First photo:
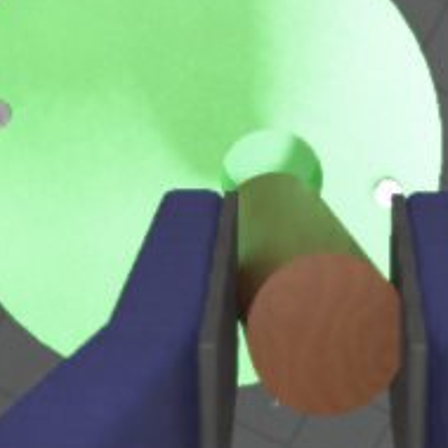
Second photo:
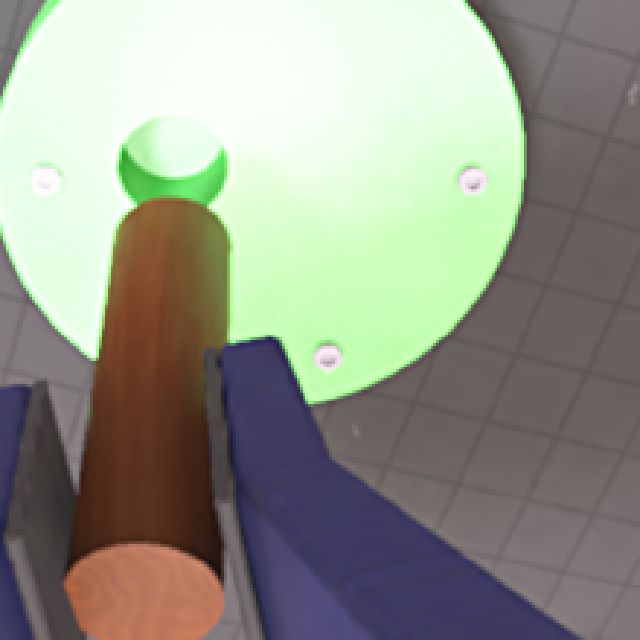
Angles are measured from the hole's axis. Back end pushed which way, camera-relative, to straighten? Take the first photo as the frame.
Away from the camera.
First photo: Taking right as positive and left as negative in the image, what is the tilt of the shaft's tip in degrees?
-4°
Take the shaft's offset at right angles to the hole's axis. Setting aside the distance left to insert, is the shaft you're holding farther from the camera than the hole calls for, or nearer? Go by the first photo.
Nearer
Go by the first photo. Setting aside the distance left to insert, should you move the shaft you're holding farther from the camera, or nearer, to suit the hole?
Farther
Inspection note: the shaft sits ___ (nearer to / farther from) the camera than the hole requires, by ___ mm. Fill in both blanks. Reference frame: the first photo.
Nearer to, 1 mm
